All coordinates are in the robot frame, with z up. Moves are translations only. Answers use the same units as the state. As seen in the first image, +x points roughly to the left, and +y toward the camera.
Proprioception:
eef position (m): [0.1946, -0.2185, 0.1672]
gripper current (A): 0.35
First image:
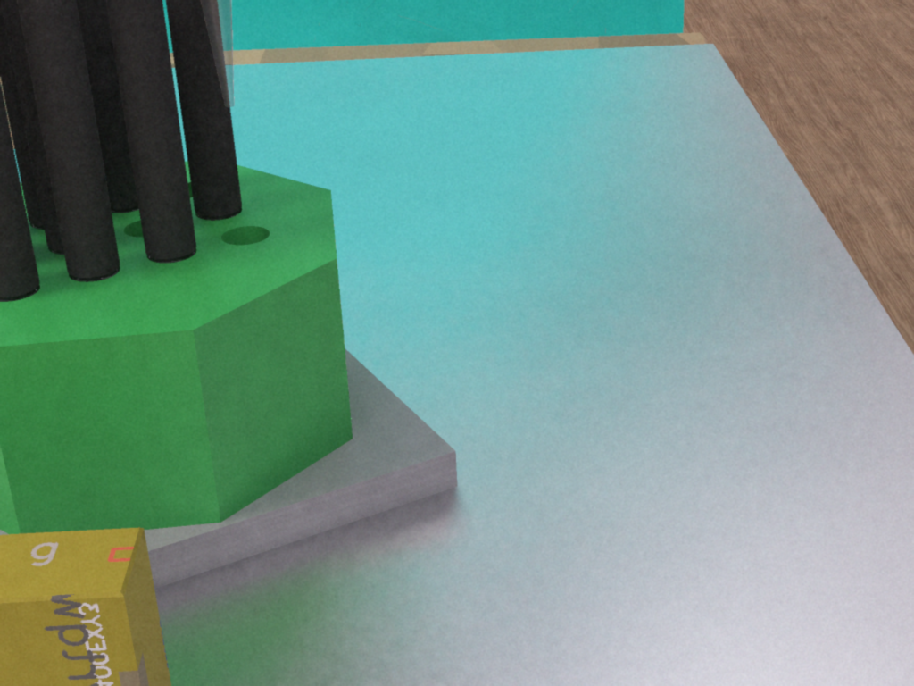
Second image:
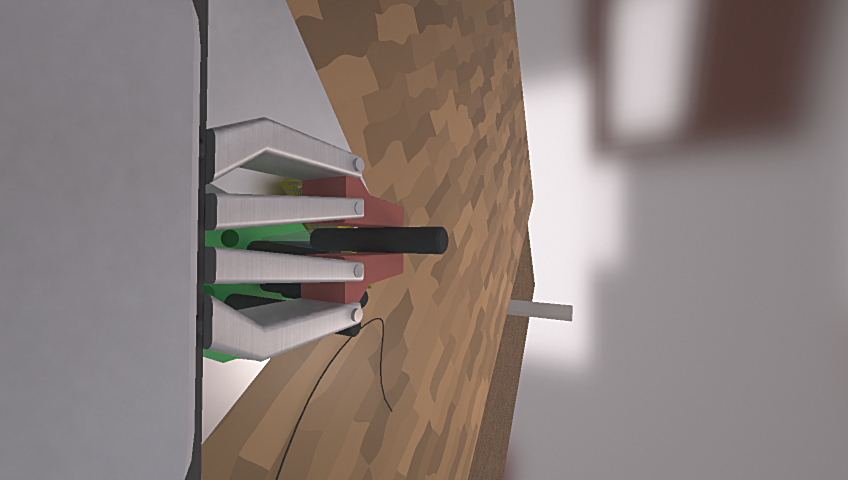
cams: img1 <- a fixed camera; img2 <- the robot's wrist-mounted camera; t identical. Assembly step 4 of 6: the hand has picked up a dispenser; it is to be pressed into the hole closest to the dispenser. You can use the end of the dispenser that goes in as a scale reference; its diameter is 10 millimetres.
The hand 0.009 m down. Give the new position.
[0.1946, -0.2185, 0.1582]
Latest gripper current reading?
0.35 A
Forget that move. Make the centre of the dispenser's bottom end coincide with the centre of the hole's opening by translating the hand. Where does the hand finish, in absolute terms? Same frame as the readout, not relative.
[0.1945, -0.2183, 0.1363]
